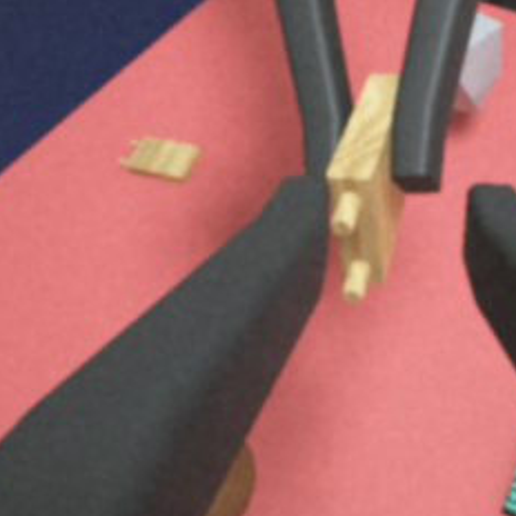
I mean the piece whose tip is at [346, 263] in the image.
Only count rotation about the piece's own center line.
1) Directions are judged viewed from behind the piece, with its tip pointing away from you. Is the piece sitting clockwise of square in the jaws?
No
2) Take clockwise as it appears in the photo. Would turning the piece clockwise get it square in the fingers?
No
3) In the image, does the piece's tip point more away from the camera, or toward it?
Toward
